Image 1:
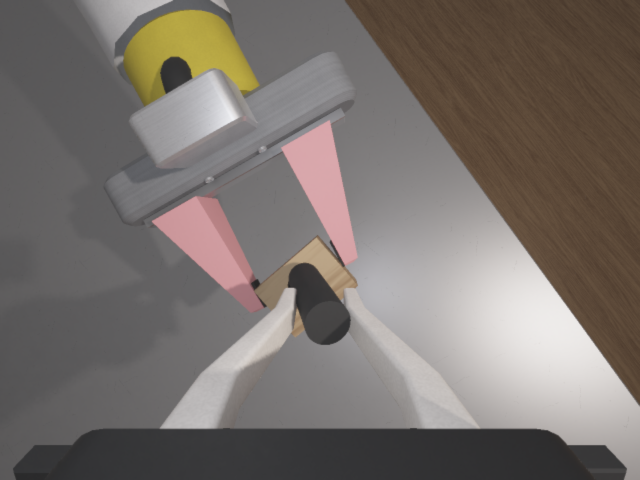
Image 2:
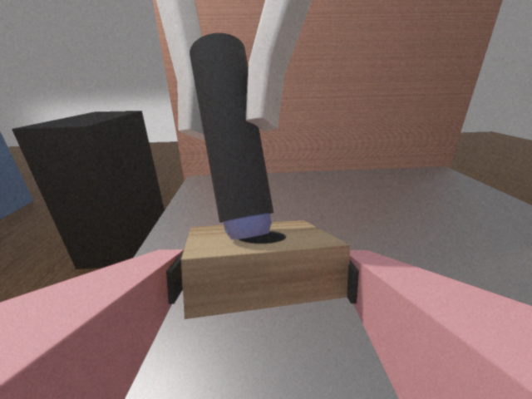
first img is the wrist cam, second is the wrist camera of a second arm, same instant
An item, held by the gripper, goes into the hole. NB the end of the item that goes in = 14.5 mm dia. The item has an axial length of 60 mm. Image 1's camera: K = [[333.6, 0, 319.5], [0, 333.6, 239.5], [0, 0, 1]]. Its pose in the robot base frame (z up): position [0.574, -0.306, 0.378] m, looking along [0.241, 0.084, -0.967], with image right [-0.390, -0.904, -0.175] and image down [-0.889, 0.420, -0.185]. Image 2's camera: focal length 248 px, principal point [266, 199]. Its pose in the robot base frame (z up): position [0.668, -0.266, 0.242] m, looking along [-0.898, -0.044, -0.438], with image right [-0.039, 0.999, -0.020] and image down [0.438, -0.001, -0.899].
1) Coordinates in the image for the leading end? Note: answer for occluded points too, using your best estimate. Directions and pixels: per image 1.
[302, 274]

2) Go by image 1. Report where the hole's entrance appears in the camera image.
[302, 285]

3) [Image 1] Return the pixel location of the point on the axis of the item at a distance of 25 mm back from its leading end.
[310, 290]

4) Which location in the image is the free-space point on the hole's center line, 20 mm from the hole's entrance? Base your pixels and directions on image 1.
[298, 295]

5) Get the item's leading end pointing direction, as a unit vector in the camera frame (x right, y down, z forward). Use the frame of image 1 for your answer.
[-0.21, -0.21, 0.95]

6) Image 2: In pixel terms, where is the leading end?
[250, 236]

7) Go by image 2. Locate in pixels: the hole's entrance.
[261, 236]

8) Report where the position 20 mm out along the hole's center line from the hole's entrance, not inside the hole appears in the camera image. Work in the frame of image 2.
[261, 175]

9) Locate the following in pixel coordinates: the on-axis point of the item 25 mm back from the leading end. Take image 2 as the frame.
[236, 156]

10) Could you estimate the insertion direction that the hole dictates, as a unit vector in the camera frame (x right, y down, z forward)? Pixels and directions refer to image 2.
[0.01, 0.99, 0.12]

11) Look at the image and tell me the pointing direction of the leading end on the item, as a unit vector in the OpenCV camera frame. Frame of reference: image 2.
[0.18, 0.98, -0.09]

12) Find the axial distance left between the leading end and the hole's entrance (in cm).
0.17 cm

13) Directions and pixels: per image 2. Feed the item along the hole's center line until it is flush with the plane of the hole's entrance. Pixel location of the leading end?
[250, 241]

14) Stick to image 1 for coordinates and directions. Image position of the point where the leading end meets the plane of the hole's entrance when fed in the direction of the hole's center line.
[302, 273]

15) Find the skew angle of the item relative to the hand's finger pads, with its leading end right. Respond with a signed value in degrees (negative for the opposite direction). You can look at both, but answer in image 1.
-12

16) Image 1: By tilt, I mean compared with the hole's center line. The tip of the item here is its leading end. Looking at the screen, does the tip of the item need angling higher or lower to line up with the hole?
Lower

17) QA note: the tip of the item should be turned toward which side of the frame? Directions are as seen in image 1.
Right

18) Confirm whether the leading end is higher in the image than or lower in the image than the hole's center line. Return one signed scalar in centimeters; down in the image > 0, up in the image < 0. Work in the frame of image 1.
-0.66
